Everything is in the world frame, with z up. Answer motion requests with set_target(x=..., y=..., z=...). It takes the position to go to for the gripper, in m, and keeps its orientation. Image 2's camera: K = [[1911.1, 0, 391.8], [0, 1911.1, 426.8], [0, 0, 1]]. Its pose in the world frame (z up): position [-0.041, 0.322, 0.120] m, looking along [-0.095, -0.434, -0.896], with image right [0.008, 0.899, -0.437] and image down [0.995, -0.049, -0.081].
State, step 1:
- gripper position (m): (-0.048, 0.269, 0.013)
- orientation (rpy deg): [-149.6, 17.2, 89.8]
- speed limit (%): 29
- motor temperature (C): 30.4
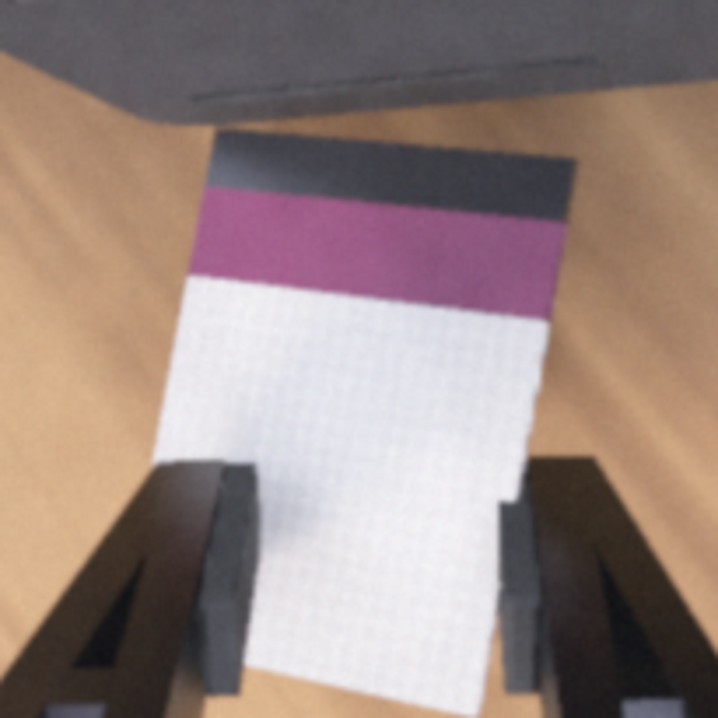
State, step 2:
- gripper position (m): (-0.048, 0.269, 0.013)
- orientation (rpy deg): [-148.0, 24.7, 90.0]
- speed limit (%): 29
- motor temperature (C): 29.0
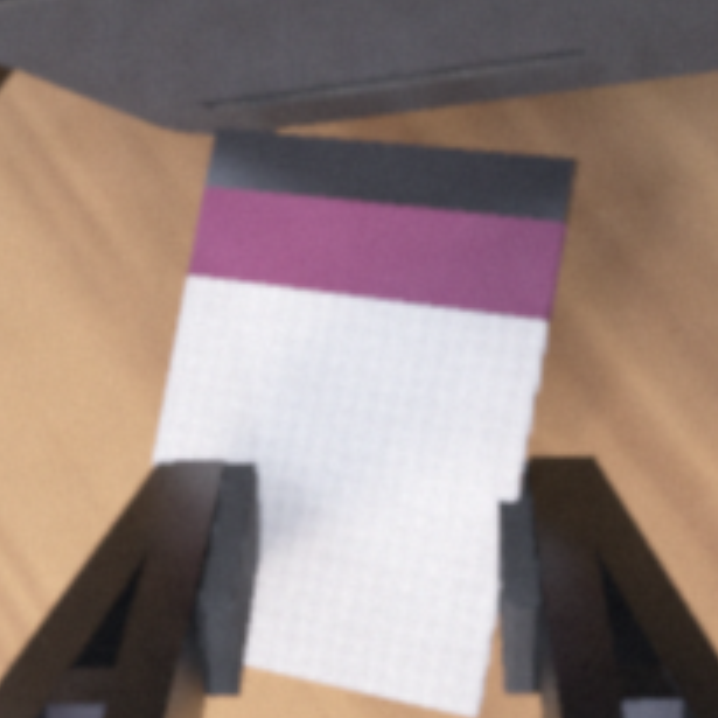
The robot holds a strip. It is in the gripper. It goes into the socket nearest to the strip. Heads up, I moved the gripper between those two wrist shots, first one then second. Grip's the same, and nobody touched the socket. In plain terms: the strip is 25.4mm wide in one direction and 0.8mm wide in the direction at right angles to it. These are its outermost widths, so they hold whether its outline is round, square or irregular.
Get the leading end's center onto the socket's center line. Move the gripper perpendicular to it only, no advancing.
set_target(x=-0.048, y=0.269, z=0.013)
